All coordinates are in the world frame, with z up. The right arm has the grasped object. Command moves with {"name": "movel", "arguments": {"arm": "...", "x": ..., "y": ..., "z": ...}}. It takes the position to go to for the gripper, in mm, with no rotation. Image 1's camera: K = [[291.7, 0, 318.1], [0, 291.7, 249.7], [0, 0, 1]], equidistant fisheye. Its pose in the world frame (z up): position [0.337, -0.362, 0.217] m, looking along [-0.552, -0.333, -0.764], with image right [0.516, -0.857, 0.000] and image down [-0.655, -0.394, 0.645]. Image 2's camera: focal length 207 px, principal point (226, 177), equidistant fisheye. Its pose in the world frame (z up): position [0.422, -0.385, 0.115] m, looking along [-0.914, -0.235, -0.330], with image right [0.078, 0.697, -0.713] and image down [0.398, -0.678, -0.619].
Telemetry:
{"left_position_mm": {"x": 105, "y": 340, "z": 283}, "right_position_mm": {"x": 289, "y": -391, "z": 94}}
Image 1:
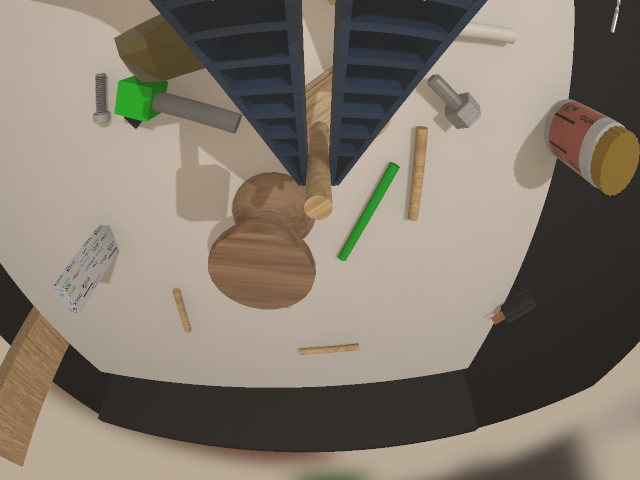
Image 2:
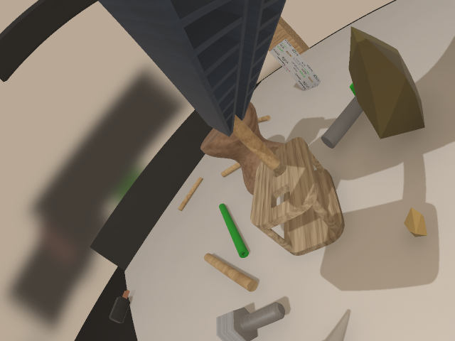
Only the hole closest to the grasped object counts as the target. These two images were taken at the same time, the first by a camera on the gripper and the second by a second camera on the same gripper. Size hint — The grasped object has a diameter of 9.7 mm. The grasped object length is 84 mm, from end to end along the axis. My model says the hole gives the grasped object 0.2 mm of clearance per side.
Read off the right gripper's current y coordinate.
-391 mm
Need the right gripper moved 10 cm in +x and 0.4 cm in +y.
{"name": "movel", "arguments": {"arm": "right", "x": 389, "y": -387, "z": 94}}
